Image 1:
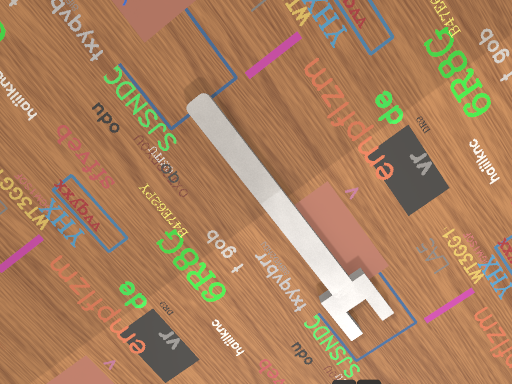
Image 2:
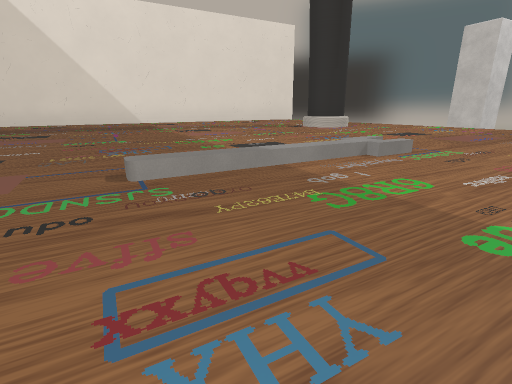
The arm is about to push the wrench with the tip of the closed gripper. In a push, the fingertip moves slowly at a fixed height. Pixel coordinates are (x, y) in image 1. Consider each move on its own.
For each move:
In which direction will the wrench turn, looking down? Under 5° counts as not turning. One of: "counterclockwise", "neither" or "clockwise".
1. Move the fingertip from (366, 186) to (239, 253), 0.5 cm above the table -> counterclockwise
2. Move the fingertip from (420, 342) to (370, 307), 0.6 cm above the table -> neither
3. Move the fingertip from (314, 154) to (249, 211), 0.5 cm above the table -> counterclockwise
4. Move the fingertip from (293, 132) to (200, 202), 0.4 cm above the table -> counterclockwise
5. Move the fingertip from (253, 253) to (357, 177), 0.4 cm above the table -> clockwise
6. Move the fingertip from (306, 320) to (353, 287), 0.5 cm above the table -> counterclockwise
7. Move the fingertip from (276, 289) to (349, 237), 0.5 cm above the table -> counterclockwise
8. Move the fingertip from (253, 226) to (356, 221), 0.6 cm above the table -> clockwise
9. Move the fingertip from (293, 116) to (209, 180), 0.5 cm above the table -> counterclockwise
